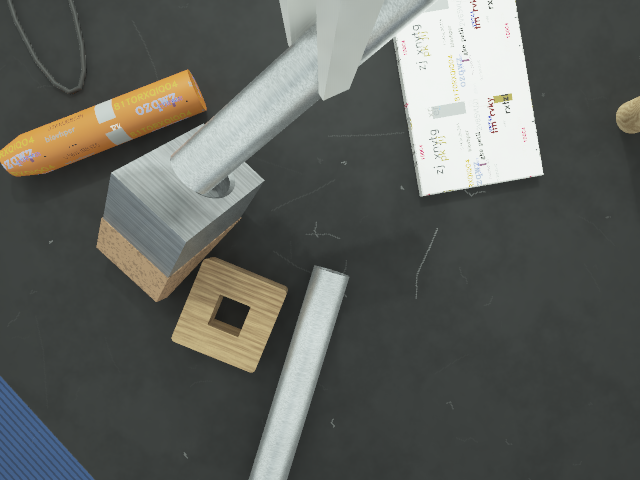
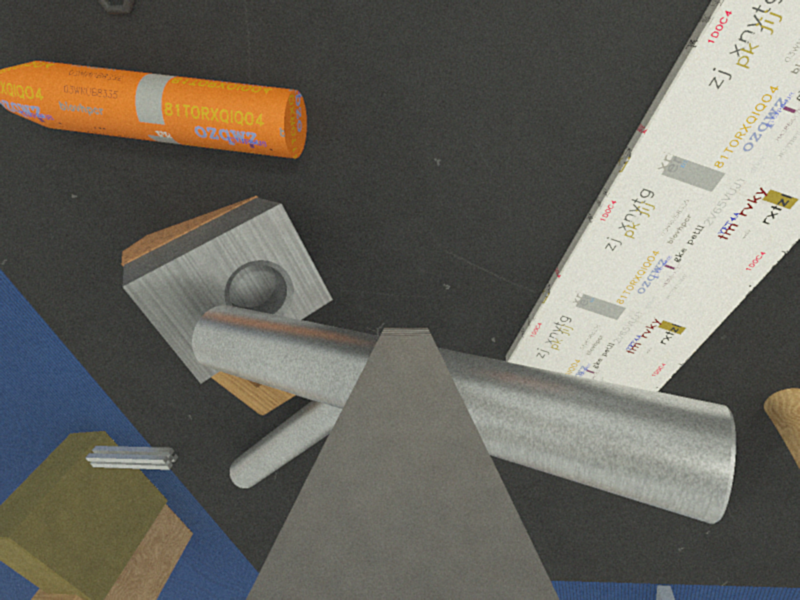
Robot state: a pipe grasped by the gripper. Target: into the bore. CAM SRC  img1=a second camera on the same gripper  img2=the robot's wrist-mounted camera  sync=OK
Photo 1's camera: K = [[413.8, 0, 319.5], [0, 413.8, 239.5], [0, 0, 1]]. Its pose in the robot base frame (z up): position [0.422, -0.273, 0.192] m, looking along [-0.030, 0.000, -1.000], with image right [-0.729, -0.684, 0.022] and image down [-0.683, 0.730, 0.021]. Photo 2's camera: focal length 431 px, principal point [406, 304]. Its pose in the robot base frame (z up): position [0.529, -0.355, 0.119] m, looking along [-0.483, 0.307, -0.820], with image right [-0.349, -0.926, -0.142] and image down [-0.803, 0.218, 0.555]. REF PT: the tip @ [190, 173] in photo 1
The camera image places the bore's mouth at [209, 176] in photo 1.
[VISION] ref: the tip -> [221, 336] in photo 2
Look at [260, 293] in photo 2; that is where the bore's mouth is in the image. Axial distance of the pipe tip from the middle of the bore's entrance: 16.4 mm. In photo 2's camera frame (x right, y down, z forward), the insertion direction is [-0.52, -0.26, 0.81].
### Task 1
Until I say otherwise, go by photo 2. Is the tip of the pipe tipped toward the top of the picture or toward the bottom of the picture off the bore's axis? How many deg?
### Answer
down, 1°
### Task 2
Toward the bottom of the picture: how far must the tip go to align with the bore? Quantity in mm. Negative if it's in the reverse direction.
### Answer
-7.7
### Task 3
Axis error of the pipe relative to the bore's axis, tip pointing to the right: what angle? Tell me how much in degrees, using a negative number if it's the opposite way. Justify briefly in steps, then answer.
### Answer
Tip at [221, 336]
50 mm back along its center line: [348, 369]
If it were straight, that would be at [259, 408]
The difference has a component of 100.8 px to the right
At about 4.09 px/mm, that's 100.8 / 4.09 = 24.6 mm
Its rear end leans asin(24.6 / 50) = 29° that way, so its tip points to the left
Answer: -29
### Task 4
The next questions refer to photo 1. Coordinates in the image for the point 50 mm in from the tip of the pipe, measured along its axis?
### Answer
[281, 93]
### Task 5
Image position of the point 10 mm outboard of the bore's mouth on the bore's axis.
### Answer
[216, 163]
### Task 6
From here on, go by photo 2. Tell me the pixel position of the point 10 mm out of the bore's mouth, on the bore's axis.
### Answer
[267, 300]
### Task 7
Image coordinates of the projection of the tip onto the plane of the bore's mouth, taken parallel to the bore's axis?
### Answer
[213, 321]
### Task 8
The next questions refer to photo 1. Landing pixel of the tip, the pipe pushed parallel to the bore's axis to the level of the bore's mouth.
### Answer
[181, 195]
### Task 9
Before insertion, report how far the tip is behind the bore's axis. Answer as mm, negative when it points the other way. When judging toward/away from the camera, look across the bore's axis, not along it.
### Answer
-16.9
